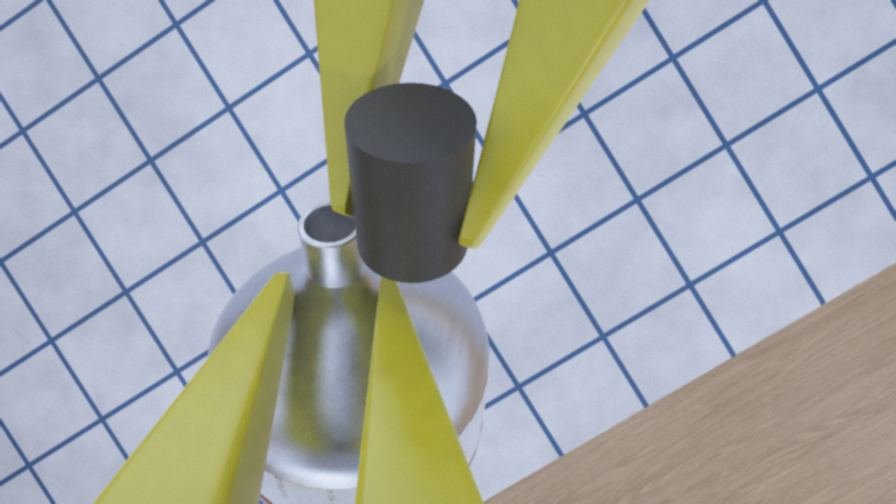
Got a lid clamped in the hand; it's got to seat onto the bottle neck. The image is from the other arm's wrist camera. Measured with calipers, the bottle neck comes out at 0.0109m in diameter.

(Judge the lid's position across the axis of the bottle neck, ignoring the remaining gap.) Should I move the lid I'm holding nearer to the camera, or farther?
I should move it farther.
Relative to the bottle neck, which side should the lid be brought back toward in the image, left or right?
Left
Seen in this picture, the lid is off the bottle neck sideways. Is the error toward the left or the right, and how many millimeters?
Toward the right, 13 mm
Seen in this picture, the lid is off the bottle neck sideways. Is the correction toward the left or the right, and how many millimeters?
Toward the left, 13 mm
